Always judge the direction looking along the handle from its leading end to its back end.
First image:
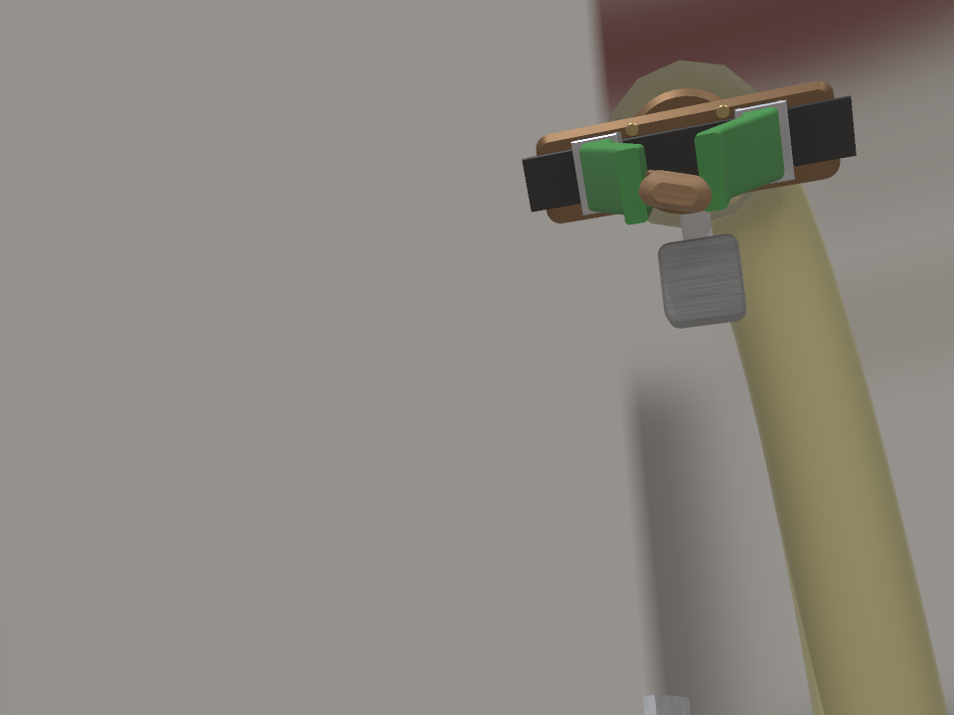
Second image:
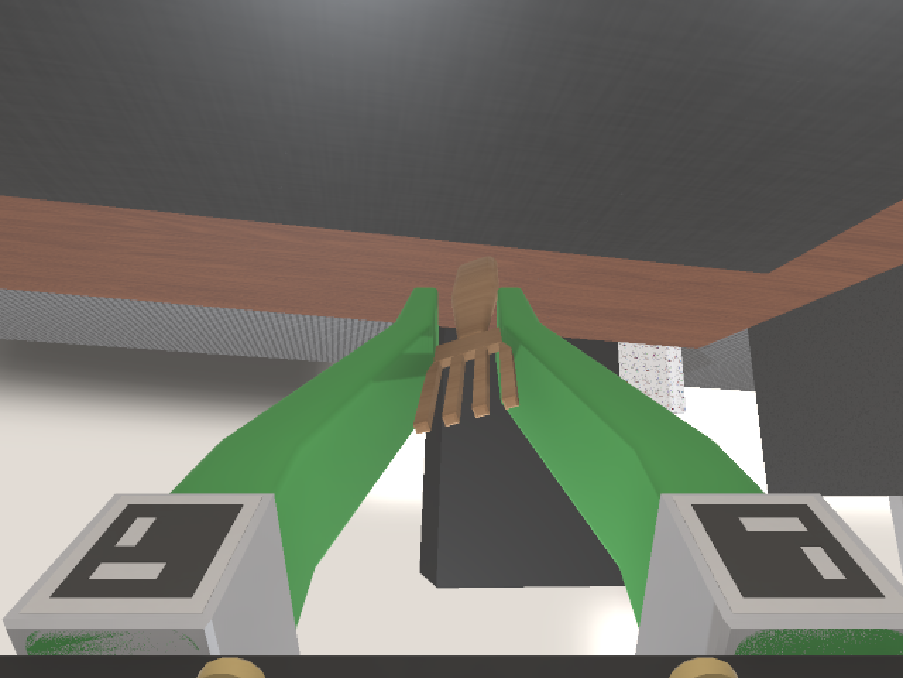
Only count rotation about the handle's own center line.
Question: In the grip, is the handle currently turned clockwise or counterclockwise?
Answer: clockwise
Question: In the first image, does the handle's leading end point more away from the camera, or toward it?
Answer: toward
